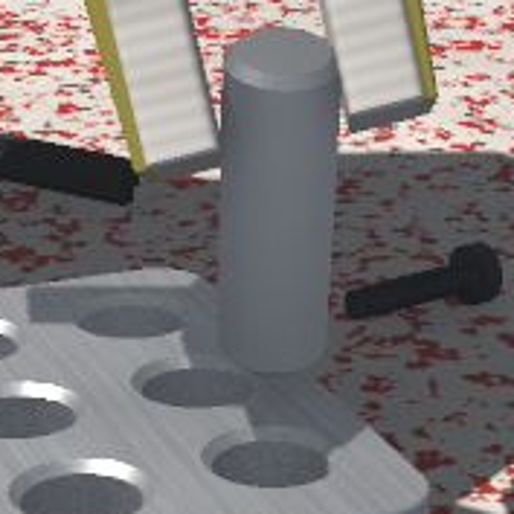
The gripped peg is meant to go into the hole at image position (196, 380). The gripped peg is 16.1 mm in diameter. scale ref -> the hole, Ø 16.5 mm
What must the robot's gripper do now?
Tilt the gripped peg's upper end 12° away from the camera, pivoting on its tip. Shift the gripped peg 11.1 mm left and 1.9 mm towards the camera. Then guide it straight in.
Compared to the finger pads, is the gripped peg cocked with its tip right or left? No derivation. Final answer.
Left
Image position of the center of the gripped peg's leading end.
(271, 349)
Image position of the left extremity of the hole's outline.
(141, 380)
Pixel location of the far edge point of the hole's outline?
(197, 358)
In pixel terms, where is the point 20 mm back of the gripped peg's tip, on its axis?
(275, 232)
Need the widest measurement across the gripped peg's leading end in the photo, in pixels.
88
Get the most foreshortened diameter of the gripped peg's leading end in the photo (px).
51
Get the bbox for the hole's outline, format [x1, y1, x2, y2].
[141, 358, 251, 403]
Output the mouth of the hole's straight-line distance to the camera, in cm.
30.1 cm
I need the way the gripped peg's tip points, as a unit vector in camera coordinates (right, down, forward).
[-0.05, 0.70, 0.72]
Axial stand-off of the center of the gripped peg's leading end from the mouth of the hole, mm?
4.2 mm
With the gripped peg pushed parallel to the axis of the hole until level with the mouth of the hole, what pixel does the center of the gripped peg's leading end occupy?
(271, 375)
